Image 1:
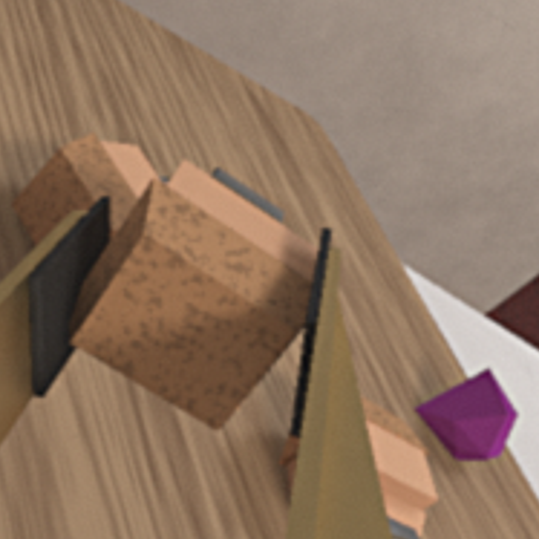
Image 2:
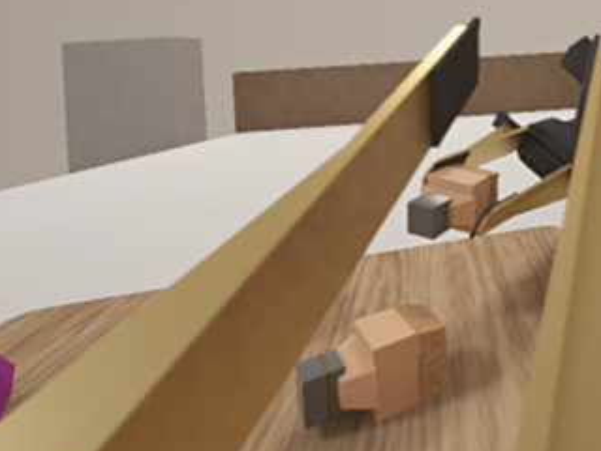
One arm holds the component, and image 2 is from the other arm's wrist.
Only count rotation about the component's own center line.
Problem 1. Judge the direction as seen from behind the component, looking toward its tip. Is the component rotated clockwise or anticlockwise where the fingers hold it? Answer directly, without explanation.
clockwise
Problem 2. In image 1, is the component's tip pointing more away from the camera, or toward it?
away
